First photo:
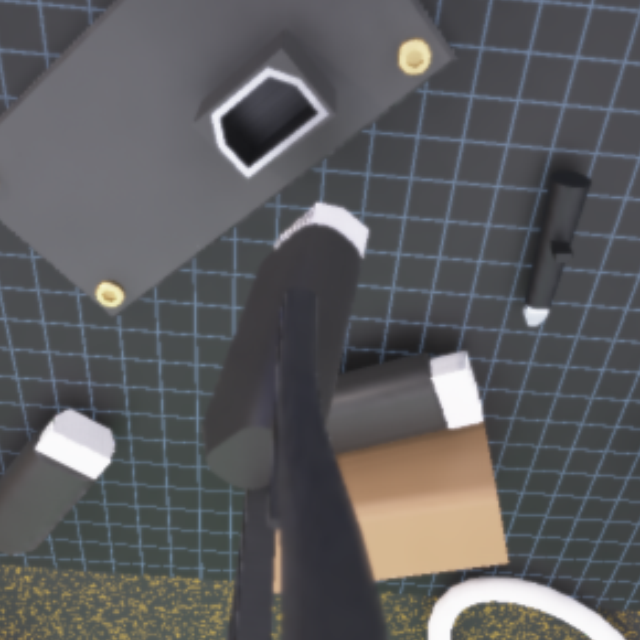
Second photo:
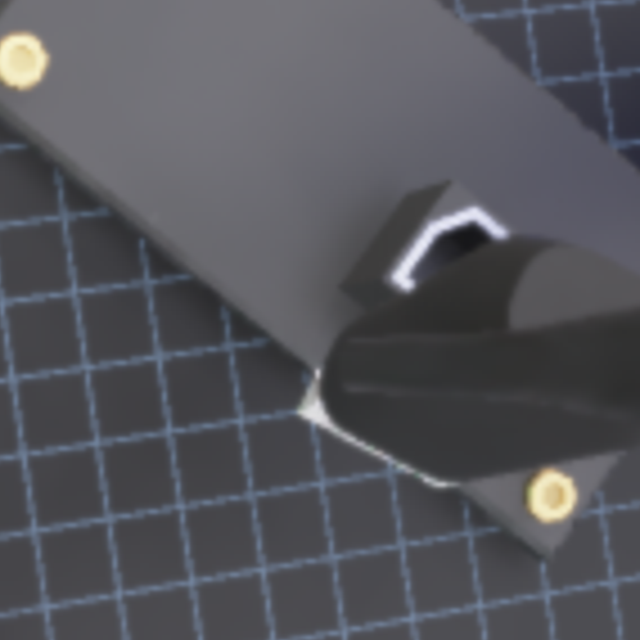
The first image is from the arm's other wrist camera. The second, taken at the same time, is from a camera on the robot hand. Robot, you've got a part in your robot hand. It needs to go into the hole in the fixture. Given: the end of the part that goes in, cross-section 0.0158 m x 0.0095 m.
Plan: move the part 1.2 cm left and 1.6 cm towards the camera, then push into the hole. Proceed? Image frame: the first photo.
Not yet. Tilt the part's back end 7° right and 7° towards the camera, pivoting on its tip. Twist it 9° clockwise, as seen from its back end. Then make that move, and push it straight in.
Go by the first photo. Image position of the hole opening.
(263, 119)
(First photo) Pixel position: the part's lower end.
(317, 237)
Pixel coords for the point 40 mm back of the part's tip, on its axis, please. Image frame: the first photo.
(269, 405)
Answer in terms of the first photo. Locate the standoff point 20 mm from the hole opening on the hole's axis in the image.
(251, 171)
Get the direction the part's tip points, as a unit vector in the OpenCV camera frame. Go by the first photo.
[0.16, -0.70, 0.70]
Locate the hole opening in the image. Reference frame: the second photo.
(487, 286)
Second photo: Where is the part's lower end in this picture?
(387, 408)
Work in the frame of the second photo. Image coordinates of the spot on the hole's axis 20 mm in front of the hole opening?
(593, 270)
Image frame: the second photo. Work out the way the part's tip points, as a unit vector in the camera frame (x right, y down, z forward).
[-0.04, 0.14, 0.99]
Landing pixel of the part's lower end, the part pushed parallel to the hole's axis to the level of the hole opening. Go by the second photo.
(355, 409)
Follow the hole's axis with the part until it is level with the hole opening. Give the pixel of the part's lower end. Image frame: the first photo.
(319, 216)
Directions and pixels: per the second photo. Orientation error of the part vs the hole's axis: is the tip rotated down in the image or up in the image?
Down
